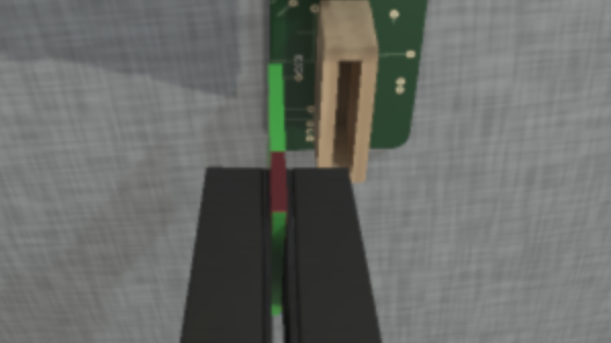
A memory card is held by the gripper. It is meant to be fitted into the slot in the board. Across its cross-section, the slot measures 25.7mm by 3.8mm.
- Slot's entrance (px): (346, 119)
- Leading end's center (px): (273, 119)
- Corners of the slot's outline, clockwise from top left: (338, 60), (362, 59), (352, 173), (331, 173)
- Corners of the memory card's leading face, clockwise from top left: (268, 64), (281, 64), (278, 170), (266, 169)
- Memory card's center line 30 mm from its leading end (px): (276, 256)
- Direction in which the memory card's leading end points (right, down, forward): [0.03, -0.55, 0.83]
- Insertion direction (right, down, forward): [0.03, -0.55, 0.83]
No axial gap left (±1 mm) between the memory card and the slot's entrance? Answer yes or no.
Yes
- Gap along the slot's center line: 0 mm
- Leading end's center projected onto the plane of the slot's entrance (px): (273, 119)
